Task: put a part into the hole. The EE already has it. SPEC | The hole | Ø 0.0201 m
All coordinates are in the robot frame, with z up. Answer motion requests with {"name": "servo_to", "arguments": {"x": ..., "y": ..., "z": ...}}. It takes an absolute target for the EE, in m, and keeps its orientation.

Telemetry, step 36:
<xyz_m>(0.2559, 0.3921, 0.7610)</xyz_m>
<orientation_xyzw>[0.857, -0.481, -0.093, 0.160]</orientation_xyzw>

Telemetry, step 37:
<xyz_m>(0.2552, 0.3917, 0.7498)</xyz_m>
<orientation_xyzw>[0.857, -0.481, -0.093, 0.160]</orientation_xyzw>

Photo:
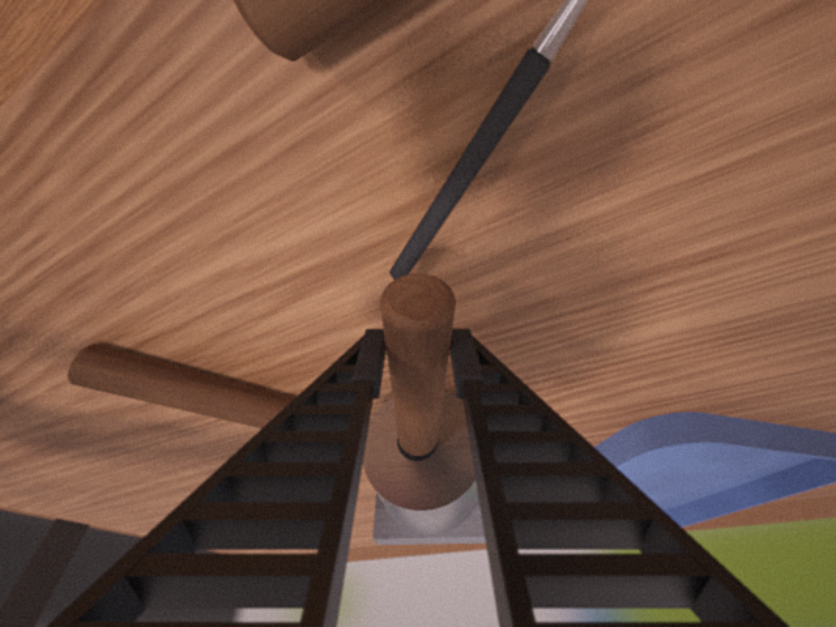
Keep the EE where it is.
{"name": "servo_to", "arguments": {"x": 0.2552, "y": 0.3917, "z": 0.7498}}
